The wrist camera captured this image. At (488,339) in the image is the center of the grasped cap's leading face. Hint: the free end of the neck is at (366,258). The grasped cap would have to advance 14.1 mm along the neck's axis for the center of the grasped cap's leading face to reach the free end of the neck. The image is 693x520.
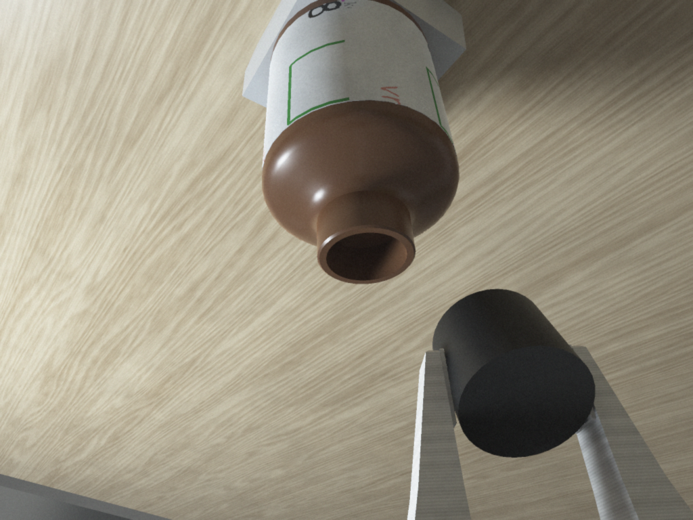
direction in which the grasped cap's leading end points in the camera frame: [-0.05, -0.39, 0.92]
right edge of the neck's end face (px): (413,250)
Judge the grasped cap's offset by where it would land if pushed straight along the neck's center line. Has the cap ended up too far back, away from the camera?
Yes
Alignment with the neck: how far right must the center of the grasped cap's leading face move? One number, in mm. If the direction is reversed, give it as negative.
-27.2
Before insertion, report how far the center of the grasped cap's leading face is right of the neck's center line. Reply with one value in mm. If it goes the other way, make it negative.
+27.2
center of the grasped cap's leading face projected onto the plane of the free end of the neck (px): (477,294)
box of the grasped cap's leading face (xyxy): [432, 288, 544, 385]
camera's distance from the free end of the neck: 12.6 cm
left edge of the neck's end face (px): (320,265)
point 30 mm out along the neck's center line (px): (376,370)
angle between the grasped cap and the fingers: 30 degrees
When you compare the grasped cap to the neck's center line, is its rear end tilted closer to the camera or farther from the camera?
closer
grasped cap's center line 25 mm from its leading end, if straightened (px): (510,434)
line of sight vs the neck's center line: 54 degrees
